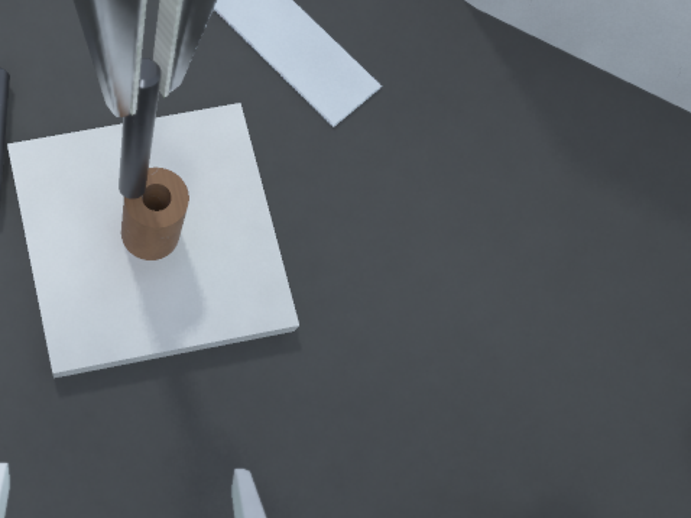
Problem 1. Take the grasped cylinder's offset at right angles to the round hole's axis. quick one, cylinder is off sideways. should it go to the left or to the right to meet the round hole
to the right
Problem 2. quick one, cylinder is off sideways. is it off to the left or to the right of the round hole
to the left
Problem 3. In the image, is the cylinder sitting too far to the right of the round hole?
No
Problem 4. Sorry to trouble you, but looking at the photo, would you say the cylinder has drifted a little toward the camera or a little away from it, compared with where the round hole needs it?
away
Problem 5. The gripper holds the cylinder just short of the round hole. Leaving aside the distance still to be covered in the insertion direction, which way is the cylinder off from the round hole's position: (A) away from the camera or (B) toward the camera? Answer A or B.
A
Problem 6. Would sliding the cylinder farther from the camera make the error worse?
Yes
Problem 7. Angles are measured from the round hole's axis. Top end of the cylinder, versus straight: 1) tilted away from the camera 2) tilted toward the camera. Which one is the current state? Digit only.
1
